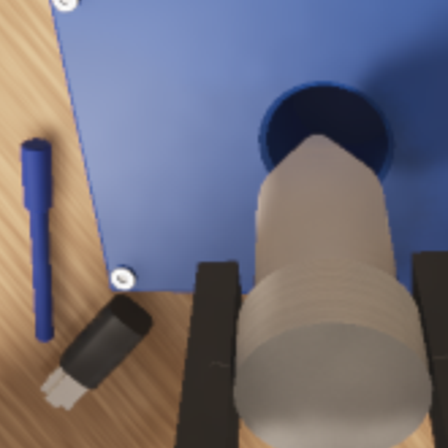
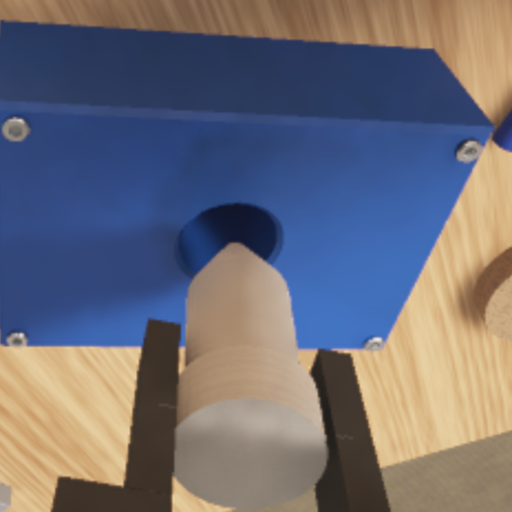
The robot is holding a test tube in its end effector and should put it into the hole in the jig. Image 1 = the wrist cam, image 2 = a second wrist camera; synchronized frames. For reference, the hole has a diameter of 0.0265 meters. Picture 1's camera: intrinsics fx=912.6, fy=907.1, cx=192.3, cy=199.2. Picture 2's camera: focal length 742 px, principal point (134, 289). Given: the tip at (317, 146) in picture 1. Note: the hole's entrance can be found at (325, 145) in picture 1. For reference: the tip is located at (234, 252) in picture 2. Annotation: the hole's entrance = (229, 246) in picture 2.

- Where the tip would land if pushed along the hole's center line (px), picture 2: (233, 248)
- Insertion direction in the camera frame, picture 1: [0.28, -0.44, 0.86]
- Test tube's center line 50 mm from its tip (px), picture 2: (241, 376)
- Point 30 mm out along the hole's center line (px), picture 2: (250, 329)

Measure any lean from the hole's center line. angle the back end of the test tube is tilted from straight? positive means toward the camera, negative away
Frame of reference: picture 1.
-4°

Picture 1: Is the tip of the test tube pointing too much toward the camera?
Yes

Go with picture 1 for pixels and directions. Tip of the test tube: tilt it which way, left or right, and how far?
13° to the right
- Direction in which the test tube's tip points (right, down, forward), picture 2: [0.08, -0.56, 0.82]
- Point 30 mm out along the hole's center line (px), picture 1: (300, 206)
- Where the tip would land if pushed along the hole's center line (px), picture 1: (318, 143)
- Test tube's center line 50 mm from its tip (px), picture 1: (326, 297)
